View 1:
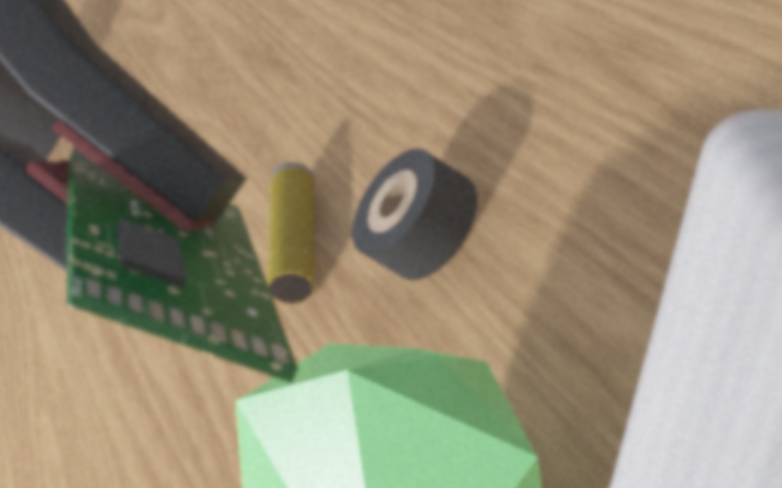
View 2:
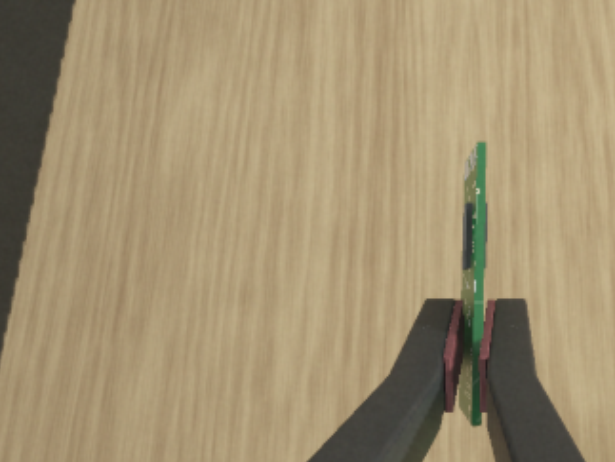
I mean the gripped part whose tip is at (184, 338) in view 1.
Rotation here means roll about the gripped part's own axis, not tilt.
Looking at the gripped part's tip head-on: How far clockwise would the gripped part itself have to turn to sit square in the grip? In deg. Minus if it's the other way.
11
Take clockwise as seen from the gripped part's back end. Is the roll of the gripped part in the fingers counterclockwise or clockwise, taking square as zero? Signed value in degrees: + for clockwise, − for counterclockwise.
11
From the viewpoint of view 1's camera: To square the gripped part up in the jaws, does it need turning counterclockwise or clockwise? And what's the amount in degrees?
11° clockwise
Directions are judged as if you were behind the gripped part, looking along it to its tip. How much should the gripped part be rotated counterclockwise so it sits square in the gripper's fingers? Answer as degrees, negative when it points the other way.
11
